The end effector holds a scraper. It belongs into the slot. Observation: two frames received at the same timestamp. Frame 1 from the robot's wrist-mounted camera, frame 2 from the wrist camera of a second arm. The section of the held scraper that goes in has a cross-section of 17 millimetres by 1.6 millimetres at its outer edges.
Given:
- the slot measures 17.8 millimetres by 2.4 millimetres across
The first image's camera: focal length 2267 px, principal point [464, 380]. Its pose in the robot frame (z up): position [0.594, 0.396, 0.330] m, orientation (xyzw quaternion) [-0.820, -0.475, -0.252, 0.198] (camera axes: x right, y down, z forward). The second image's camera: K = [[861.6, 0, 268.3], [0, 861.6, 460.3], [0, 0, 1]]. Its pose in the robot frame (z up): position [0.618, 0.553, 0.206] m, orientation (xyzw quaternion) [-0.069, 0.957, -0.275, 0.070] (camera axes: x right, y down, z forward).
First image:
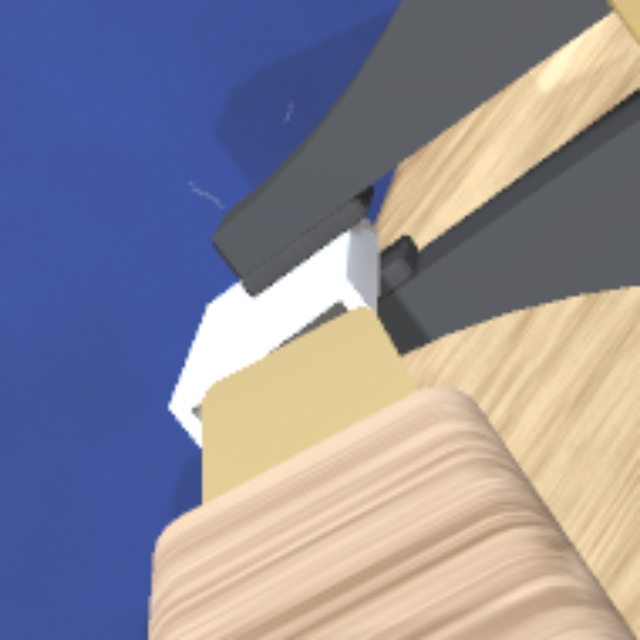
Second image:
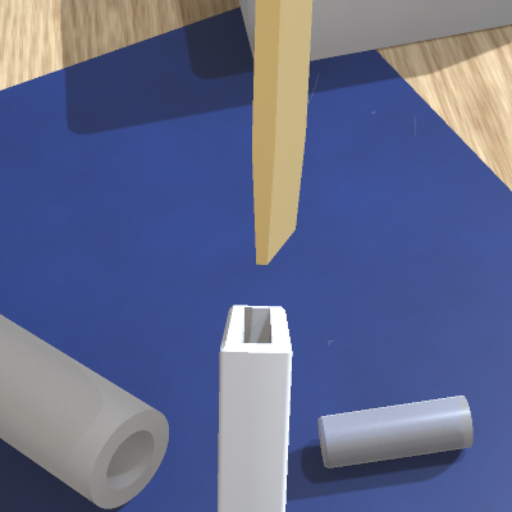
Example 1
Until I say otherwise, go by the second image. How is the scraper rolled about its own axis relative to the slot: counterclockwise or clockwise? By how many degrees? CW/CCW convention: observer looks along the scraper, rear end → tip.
clockwise, 10°
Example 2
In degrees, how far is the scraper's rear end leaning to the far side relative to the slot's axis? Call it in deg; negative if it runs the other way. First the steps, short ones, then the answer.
If it were straight, the scraper would be seen about 85° from end-on
It's seen about 79° from end-on
Its rear end leans 85 - 79 = 6° to the near side, so its tip points to the far side
Answer: -6
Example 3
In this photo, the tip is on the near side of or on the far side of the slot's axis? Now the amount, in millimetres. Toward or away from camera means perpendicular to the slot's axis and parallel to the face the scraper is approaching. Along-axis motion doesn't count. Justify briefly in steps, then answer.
The second image: tip at [277, 245], slot at [256, 323]
The first image: tip at [287, 348], slot at [272, 365]
Let g be the gap along the axis, d the offset away from the second image's camera, and s the offset to the right in the second image
s ≈ 1.5 mm
In the second image it looks 6.3 mm out along the axis: 0.99 g + 0.17 d = 6.3
In the first image it looks -1.8 mm out along the axis: 0.23 g + 0.73 d - 0.64 s = -1.8
Solving: g = 6.9 mm, d = -3.3 mm
Answer: near side, 3.3 mm
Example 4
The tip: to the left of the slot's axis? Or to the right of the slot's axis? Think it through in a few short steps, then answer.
Tip at [277, 245], slot at [256, 323]
Gap along the axis ≈ 6.9 mm
Pushed straight in, it lands at [274, 330]
Its miss has a component of 18.1 px right
Scale that way ≈ 11.82 px/mm
Offset = 18.1 / 11.82 = 1.5 mm
Answer: right
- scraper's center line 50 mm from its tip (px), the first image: [316, 460]
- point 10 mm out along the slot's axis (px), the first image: [267, 390]
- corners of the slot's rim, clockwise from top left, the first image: [189, 410], [340, 298], [356, 319], [205, 430]
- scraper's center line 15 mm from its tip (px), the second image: [286, 37]
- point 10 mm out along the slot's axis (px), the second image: [260, 202]
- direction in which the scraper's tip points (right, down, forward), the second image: [-0.04, 0.91, 0.42]
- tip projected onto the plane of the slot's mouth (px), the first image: [290, 332]
